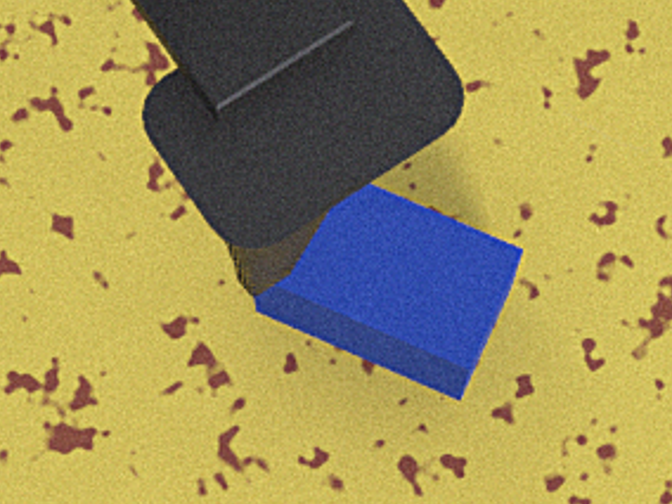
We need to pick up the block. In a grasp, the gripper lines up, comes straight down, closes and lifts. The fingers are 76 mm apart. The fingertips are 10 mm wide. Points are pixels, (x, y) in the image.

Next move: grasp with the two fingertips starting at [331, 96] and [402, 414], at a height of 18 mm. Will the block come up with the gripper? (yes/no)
yes
